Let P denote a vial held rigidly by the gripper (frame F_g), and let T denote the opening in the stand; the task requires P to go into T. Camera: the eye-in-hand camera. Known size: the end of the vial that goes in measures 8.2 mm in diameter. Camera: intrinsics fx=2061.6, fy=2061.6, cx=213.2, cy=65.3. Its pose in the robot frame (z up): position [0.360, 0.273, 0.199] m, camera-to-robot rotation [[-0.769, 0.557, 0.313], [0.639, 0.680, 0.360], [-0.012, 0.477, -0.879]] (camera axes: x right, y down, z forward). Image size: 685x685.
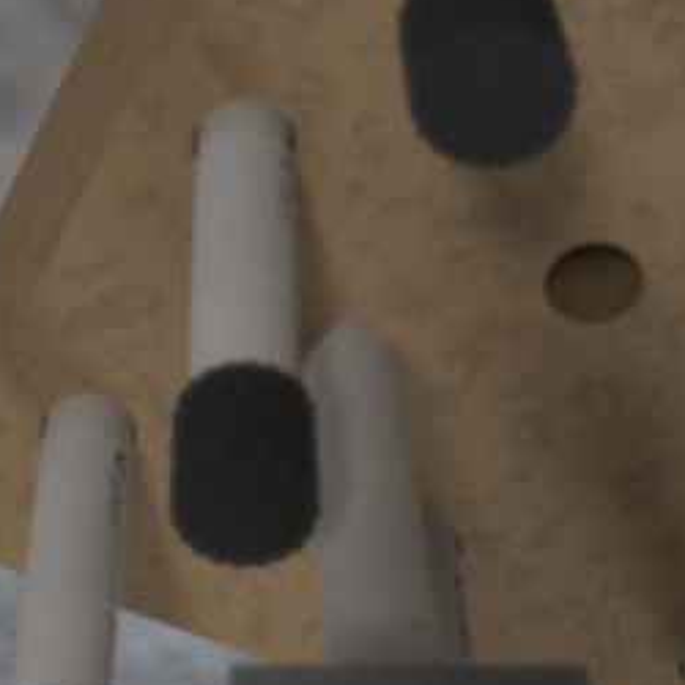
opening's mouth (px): [594, 283]
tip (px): [347, 326]
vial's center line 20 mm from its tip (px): [361, 463]
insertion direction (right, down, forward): [0.01, -0.48, 0.88]
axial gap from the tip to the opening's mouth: 7 mm
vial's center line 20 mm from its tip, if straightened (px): [358, 473]
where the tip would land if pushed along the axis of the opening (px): [343, 281]

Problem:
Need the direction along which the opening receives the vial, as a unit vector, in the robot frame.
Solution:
[0.00, 0.00, -1.00]

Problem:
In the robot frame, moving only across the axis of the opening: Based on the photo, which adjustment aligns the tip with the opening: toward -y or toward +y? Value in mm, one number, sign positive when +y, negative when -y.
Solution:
15

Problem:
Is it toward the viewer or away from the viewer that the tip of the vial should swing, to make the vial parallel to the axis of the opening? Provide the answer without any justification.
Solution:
toward

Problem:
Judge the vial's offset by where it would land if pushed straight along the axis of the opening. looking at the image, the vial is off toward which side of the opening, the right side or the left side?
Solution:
the left side

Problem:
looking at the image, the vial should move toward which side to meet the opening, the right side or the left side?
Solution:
the right side

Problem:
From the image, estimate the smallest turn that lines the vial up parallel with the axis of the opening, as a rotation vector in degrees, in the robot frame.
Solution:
[-2, 2, 0]

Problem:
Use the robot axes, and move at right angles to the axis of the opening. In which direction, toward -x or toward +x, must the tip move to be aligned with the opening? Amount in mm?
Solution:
18 mm -x

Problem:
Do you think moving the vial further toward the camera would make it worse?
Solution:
Yes

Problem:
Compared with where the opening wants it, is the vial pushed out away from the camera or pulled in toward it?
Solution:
Pulled in

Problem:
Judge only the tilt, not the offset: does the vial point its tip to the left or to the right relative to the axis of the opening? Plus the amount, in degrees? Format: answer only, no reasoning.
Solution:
1° left

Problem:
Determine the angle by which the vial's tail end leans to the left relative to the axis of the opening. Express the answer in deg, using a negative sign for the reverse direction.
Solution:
-1
